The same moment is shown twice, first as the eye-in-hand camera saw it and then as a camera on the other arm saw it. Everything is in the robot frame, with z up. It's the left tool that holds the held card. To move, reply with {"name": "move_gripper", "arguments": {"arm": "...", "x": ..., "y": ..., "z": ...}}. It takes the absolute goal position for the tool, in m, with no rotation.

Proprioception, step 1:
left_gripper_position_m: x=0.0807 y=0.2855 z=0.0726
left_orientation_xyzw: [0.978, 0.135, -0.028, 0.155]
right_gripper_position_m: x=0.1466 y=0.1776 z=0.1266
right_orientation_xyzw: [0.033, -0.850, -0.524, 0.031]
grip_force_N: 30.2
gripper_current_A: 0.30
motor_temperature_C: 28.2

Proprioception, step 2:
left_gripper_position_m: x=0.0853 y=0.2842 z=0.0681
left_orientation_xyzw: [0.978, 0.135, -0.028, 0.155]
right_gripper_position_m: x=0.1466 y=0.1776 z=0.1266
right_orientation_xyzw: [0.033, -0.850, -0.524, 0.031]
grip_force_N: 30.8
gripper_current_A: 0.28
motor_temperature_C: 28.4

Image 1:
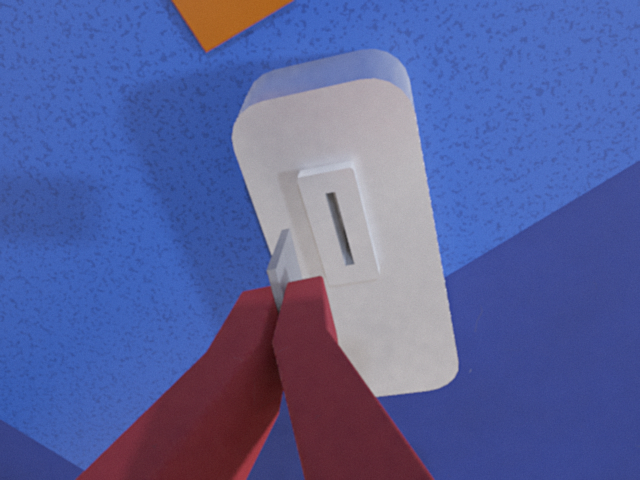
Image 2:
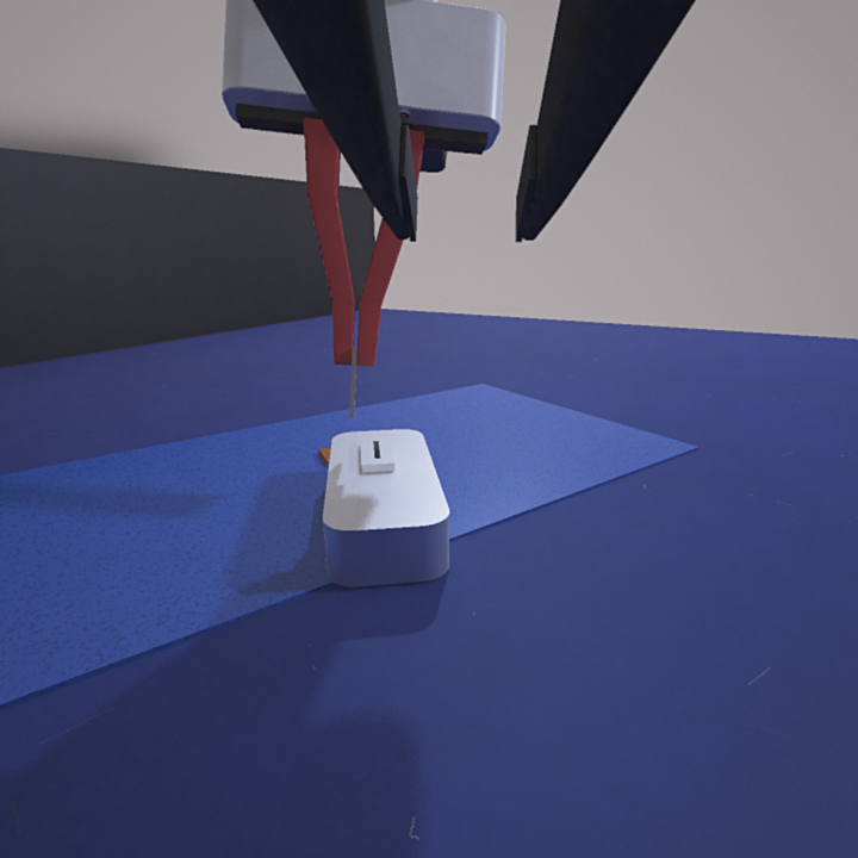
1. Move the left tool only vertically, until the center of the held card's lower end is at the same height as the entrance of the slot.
{"name": "move_gripper", "arguments": {"arm": "left", "x": 0.0853, "y": 0.2842, "z": 0.0518}}
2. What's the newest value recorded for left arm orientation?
[0.978, 0.135, -0.028, 0.155]
